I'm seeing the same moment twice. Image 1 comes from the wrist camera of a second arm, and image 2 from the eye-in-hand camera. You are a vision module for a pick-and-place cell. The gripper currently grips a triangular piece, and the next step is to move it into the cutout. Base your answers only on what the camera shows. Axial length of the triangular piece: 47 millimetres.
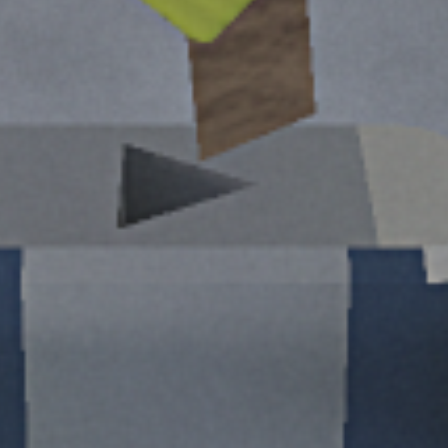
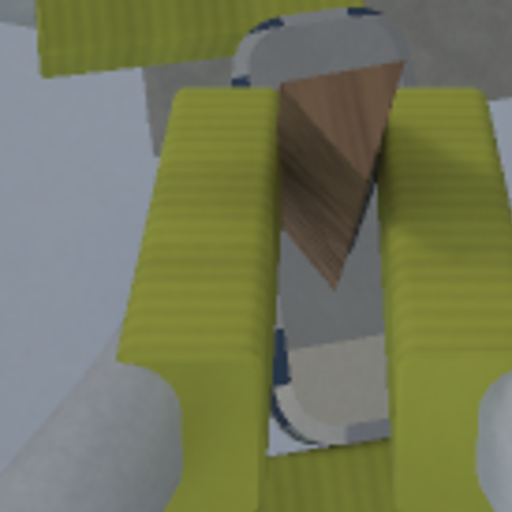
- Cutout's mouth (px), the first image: (166, 184)
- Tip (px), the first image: (236, 121)
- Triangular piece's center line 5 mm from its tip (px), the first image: (231, 63)
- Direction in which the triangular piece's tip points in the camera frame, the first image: [0.09, 0.94, 0.33]
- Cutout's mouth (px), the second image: (340, 188)
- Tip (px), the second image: (324, 234)
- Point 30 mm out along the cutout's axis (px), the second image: (362, 139)
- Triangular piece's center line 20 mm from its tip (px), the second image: (333, 188)
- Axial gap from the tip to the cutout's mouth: 7.6 mm
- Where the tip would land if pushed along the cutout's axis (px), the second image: (319, 242)
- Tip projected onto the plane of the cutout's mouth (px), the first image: (236, 207)
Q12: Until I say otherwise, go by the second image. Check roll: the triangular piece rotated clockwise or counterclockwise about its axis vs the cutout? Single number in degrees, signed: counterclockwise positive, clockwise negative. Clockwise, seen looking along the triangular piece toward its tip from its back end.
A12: 2.0
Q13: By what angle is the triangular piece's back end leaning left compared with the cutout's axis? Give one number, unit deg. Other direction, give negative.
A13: 0.9
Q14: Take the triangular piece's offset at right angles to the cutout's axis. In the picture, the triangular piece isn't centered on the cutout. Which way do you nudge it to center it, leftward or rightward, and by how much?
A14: Rightward, 2.4 mm
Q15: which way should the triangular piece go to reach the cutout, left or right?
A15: right
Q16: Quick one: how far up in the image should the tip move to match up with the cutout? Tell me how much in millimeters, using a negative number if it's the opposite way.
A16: 6.0
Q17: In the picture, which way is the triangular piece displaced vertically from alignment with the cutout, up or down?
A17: Down
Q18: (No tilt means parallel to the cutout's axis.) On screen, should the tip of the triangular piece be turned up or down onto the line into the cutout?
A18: up
